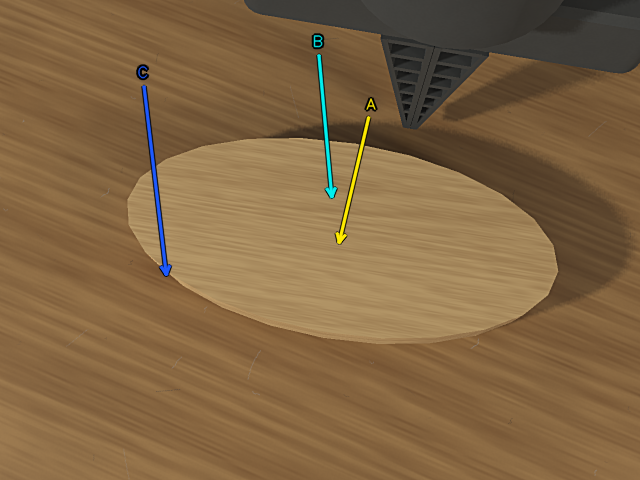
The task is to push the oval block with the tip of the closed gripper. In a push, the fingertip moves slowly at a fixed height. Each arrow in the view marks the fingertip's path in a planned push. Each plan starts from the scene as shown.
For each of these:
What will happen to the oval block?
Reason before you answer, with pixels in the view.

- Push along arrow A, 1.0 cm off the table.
Center of mass: (339, 240)
Path: (368, 117) to (339, 242)
The line of the push goes through the center of mass.
That leaves almost no lever to turn it.
Answer: It slides along with almost no turn.

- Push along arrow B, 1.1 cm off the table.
Center of mass: (339, 240)
Path: (319, 55) to (331, 196)
Looking along the push, its line passes 0.2 cm right of the center of mass.
That leaves almost no lever to turn it.
Answer: It slides along with almost no turn.
